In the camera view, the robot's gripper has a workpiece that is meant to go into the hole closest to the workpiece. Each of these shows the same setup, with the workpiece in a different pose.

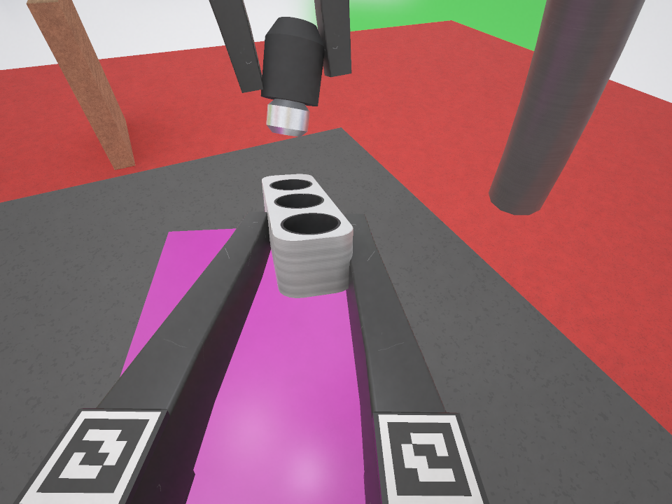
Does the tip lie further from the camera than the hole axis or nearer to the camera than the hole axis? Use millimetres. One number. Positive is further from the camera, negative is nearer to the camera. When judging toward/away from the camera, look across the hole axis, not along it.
-2.8

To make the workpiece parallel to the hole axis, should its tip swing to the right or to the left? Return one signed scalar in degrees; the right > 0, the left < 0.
+10

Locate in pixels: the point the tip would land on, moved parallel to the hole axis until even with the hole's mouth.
(290, 186)

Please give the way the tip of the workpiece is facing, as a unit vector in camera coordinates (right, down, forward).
[-0.15, 0.93, 0.34]

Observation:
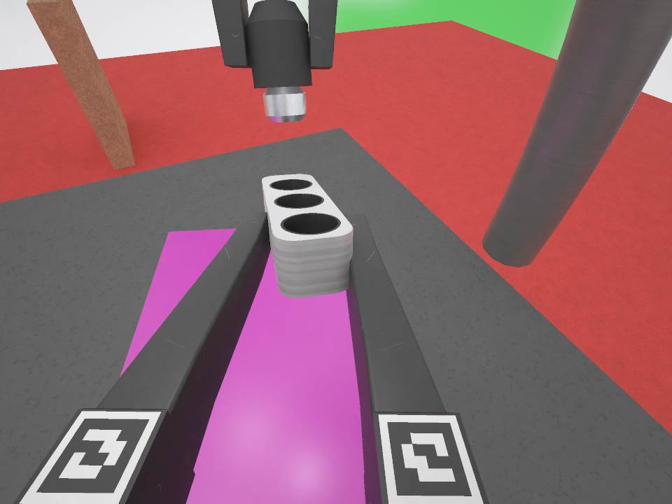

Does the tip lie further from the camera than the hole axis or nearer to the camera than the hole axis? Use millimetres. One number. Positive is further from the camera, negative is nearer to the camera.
-0.1

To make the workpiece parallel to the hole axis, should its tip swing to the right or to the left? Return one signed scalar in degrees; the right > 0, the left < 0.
-2

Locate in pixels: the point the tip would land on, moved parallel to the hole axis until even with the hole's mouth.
(291, 184)

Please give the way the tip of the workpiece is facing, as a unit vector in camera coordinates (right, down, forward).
[0.04, 0.89, 0.44]

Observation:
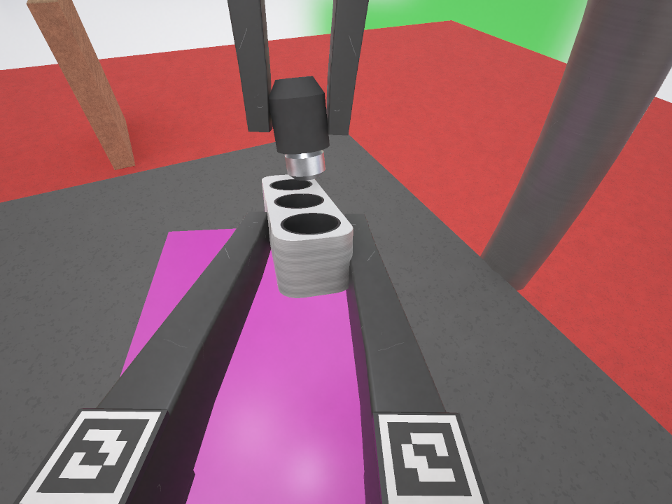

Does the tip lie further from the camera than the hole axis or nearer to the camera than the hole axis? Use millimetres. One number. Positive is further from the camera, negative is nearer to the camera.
+0.7

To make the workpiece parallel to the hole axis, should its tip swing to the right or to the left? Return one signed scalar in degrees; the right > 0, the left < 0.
-5

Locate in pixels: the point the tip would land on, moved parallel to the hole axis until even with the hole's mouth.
(307, 183)

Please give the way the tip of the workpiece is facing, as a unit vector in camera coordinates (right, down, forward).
[0.09, 0.87, 0.49]

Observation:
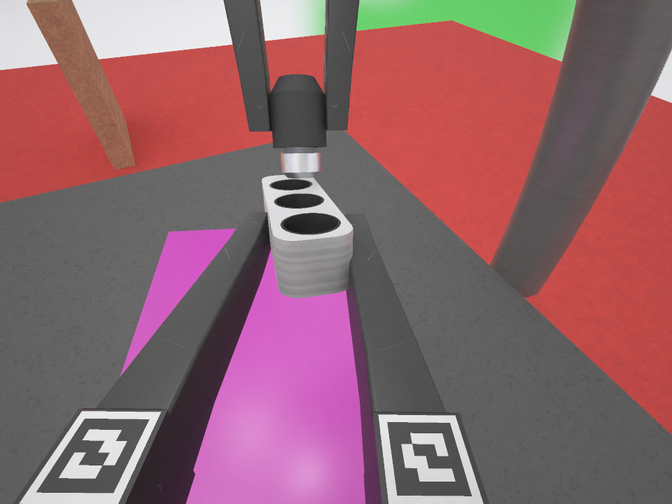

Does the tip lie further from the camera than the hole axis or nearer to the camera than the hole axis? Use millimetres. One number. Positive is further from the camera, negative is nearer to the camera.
-2.8

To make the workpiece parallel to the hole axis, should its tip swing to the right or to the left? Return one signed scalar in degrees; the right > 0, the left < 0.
0

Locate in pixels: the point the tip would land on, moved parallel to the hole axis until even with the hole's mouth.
(301, 185)

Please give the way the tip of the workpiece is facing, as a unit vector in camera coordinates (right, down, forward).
[0.02, 0.96, 0.28]

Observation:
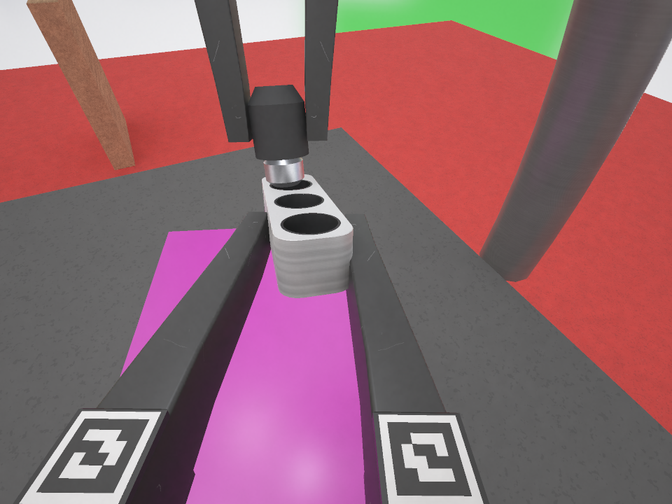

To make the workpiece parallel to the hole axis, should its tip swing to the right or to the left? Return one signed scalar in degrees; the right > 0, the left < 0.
-3

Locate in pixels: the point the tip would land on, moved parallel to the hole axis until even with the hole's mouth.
(286, 184)

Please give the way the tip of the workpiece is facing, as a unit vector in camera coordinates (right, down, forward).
[0.05, 0.89, 0.46]
